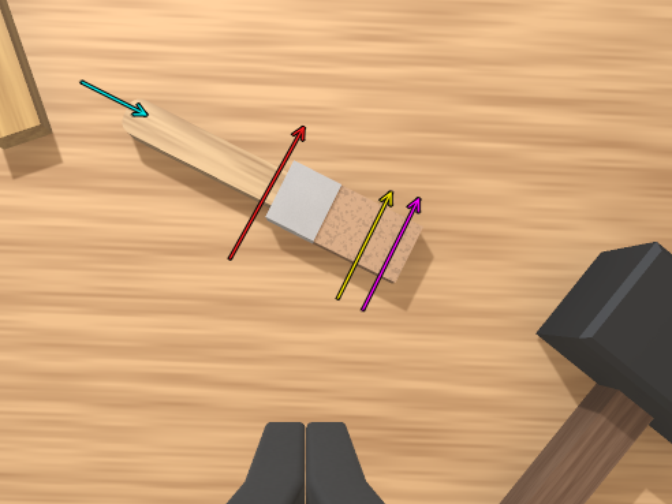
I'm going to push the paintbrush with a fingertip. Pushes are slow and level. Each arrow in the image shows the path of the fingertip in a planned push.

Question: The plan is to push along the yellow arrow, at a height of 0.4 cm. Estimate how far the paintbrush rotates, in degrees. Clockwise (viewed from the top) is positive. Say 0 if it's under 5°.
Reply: -30
